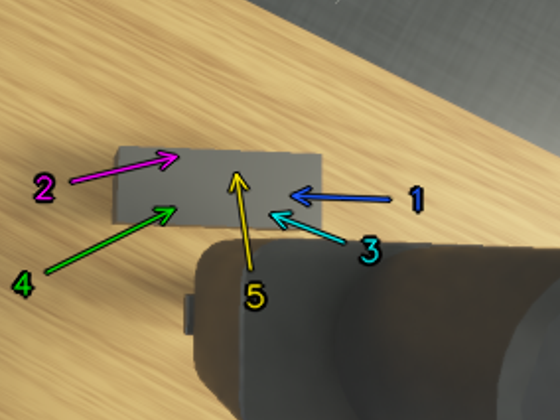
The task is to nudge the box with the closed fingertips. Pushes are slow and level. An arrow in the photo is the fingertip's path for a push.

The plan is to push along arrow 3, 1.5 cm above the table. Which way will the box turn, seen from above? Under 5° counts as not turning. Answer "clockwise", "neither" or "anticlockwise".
neither
